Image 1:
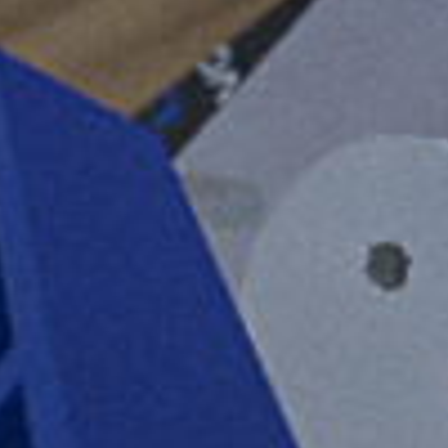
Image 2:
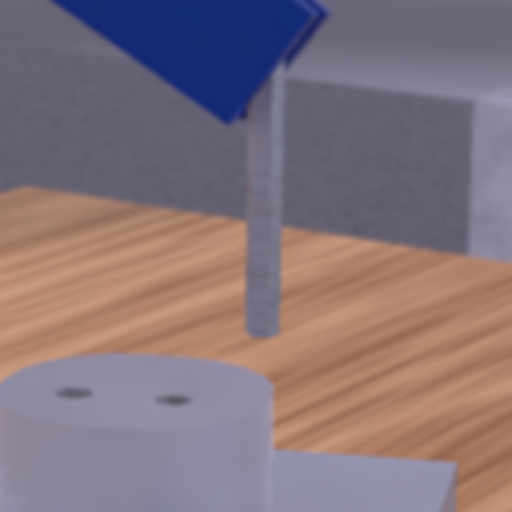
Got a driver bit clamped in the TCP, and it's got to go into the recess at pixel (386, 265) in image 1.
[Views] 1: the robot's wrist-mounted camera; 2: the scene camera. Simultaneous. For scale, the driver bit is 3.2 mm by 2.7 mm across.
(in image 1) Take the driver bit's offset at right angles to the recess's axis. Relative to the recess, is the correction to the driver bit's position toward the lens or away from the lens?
Toward the lens

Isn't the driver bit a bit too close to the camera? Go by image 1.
No

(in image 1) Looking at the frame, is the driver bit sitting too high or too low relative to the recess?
Too high

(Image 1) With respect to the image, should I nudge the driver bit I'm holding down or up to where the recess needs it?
down

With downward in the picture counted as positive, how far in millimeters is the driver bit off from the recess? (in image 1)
-2.7 mm
